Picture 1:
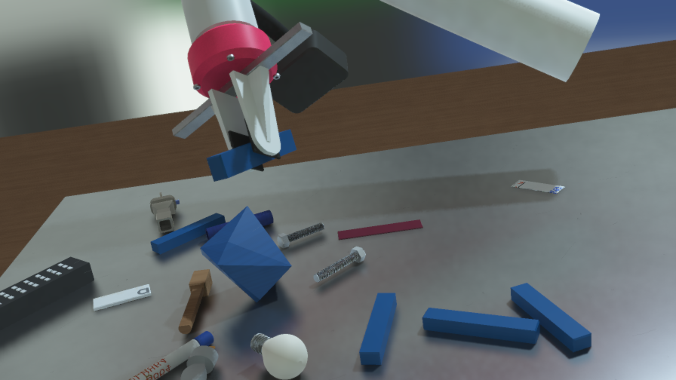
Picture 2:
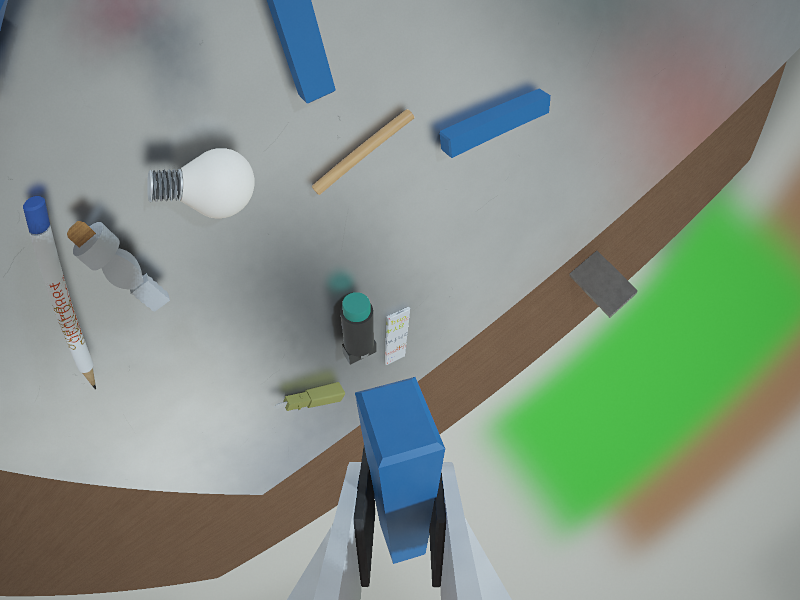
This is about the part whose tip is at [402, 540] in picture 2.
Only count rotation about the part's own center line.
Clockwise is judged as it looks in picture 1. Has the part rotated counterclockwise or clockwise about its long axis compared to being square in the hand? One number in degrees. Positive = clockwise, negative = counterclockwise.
18.1

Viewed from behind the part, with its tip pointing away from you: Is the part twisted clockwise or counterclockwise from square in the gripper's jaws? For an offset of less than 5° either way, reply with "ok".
Counterclockwise
